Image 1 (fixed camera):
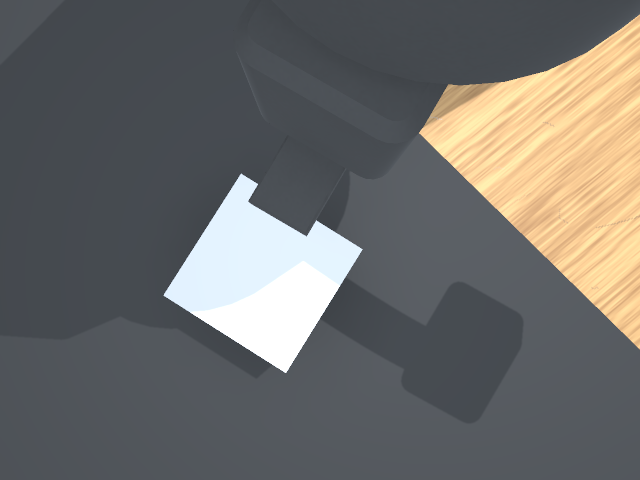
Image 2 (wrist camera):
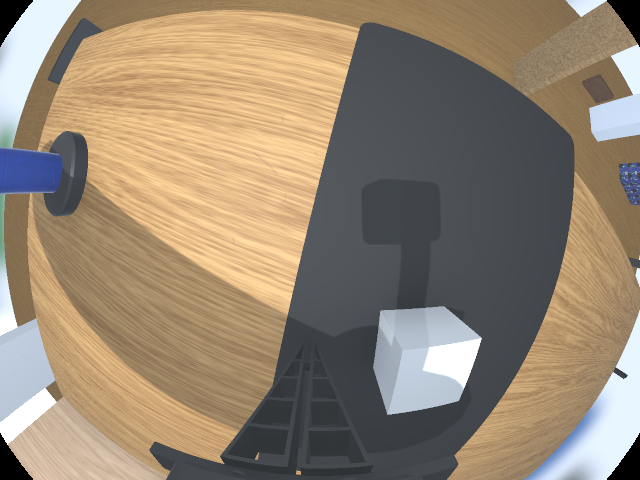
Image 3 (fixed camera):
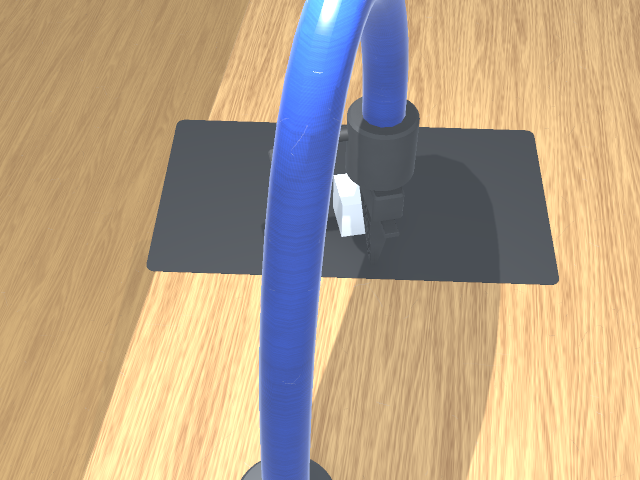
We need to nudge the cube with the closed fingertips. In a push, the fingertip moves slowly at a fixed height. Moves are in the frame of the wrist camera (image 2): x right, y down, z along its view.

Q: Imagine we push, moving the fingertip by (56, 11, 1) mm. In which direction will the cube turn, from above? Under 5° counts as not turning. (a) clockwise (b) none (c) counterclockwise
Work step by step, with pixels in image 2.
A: The push goes from (309, 346) to (389, 355).
In image 2, it goes mostly right.
The center of mass is at (420, 357). Projected to the push's height, it's at (411, 342).
The push's line passes below the center of mass.
Pushing right, below the center of mass, turns it counterclockwise.
Answer: c
